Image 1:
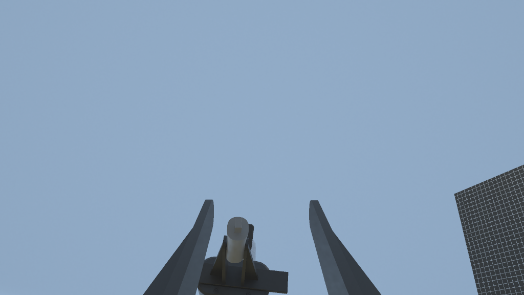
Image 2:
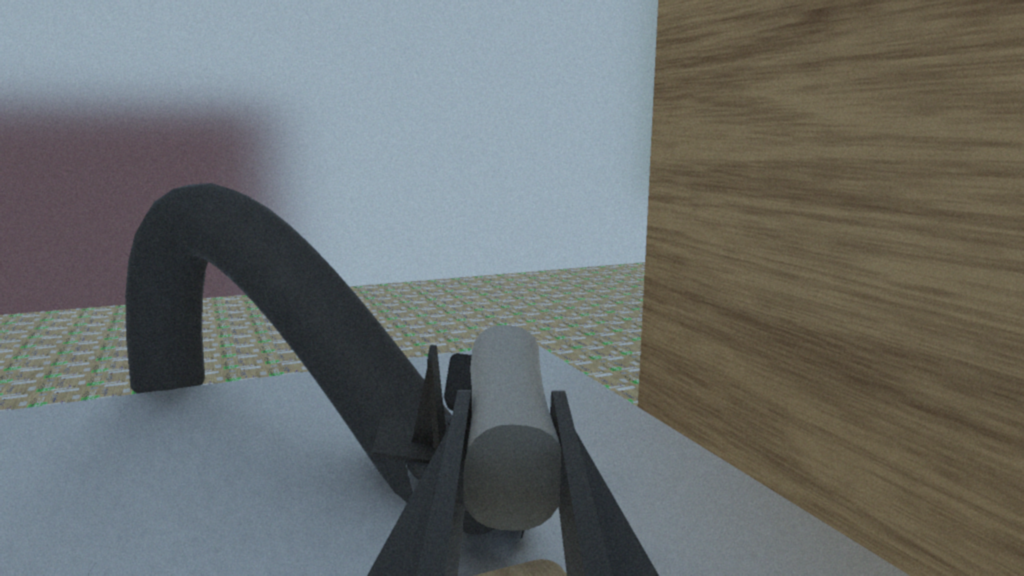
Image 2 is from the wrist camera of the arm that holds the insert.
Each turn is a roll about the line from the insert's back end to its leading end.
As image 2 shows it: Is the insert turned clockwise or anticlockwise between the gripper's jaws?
clockwise
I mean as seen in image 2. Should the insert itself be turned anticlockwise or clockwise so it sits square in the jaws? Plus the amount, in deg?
anticlockwise, 5°
